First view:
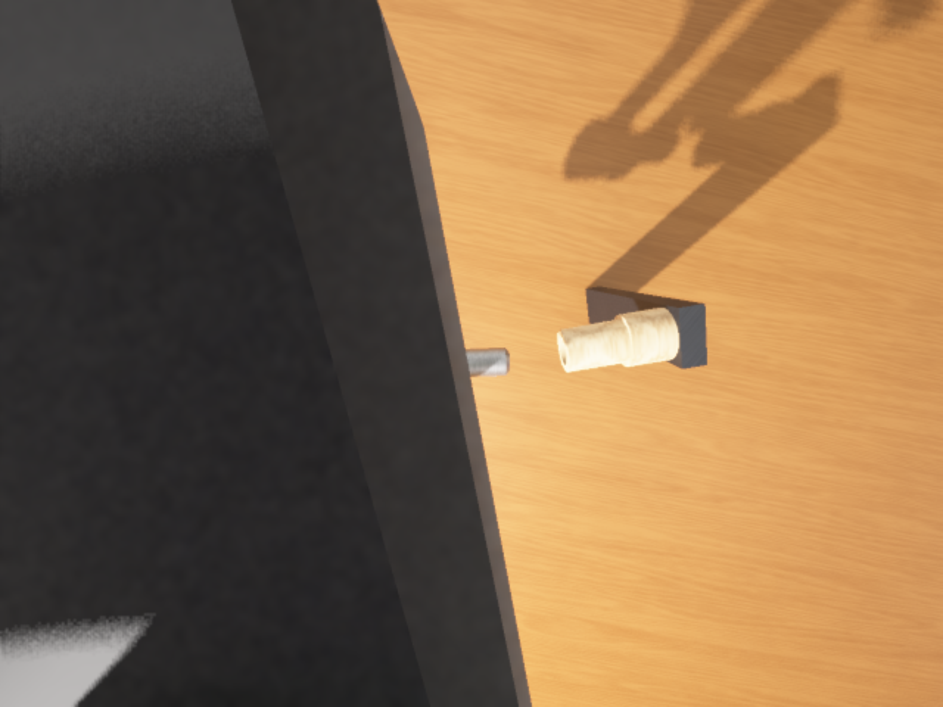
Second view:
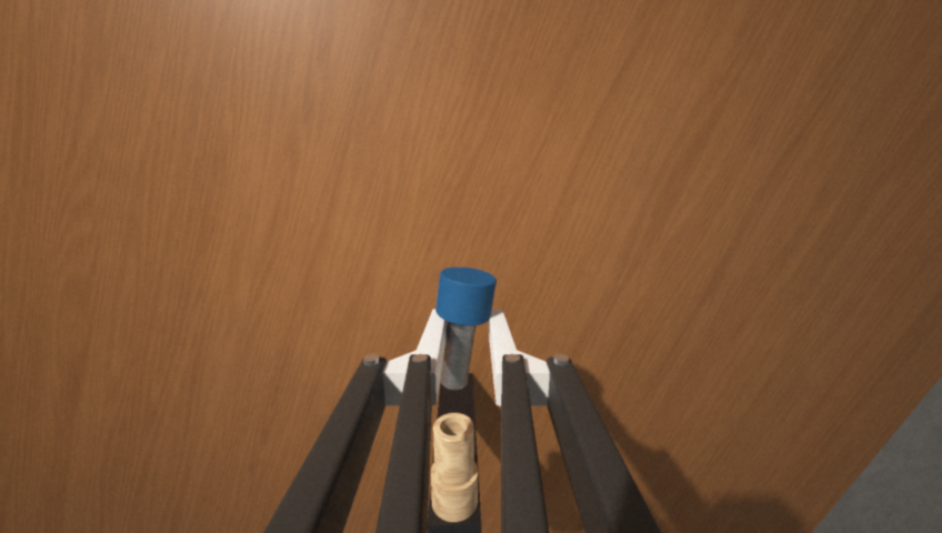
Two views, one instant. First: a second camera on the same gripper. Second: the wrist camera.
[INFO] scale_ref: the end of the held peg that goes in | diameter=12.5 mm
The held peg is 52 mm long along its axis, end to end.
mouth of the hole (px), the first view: (562, 351)
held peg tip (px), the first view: (509, 361)
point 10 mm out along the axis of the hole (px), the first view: (540, 354)
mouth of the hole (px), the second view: (453, 425)
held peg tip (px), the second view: (453, 384)
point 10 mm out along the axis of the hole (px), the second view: (453, 407)
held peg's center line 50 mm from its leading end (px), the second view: (467, 279)
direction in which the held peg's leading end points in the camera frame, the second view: [-0.14, 0.95, 0.27]
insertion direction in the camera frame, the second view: [0.00, 0.96, 0.27]
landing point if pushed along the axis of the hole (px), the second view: (453, 429)
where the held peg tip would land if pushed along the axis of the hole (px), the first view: (564, 351)
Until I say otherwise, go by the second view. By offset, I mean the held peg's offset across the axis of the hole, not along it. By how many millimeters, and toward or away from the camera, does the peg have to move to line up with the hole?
2.5 mm away from the camera.
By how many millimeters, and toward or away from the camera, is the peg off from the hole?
2.5 mm toward the camera.
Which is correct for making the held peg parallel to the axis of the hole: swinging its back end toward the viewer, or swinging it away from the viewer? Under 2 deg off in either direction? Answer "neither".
neither
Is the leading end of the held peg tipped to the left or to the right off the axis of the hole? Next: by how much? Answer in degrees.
left, 8 deg
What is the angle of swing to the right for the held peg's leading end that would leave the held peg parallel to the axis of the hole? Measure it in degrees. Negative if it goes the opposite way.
8
